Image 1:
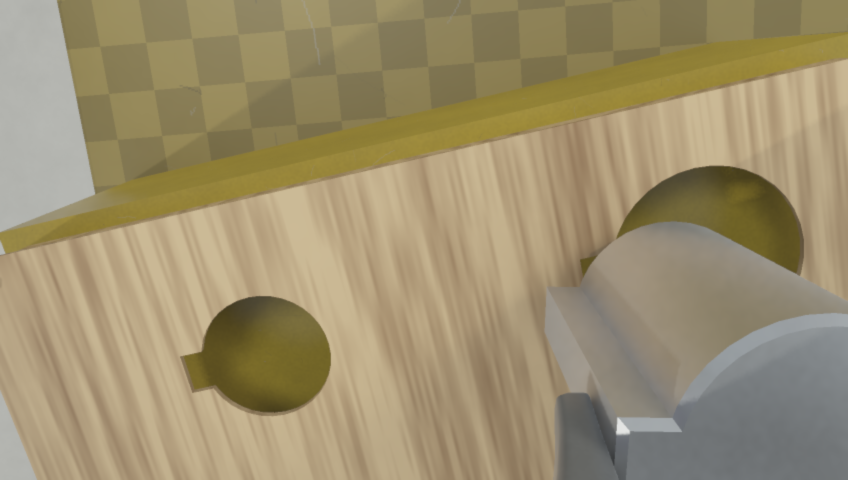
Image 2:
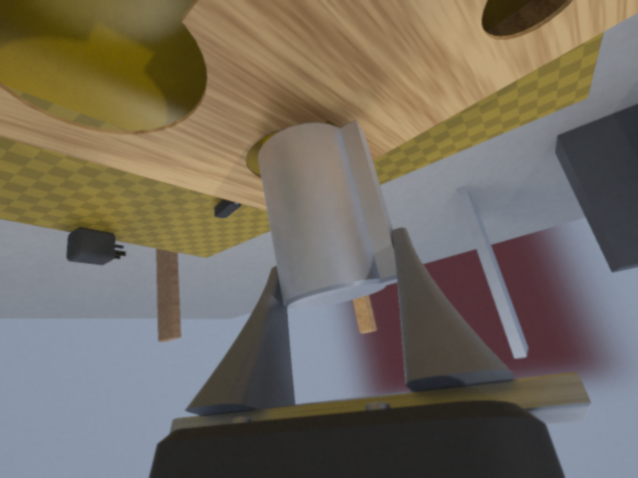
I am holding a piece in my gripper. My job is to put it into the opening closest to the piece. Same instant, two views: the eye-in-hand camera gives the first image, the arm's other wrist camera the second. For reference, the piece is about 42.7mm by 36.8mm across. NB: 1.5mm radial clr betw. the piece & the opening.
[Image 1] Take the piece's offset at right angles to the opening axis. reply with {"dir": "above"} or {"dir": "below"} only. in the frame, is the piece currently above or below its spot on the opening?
{"dir": "below"}

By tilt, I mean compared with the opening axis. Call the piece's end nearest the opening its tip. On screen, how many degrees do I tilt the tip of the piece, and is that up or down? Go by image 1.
1.7°, up

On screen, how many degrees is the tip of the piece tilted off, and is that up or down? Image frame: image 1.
1.7°, down

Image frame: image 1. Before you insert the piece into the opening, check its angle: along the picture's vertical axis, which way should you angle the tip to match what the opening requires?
Up

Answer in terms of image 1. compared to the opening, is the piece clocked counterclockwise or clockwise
clockwise

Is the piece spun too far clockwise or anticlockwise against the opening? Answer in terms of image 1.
clockwise

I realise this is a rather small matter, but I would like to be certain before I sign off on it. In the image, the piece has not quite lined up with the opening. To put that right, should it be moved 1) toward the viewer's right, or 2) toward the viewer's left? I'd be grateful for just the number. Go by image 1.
1

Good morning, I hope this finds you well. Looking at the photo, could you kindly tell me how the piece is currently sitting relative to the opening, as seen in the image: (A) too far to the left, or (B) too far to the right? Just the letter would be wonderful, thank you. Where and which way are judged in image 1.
A

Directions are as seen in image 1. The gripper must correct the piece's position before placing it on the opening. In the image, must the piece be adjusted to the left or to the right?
To the right
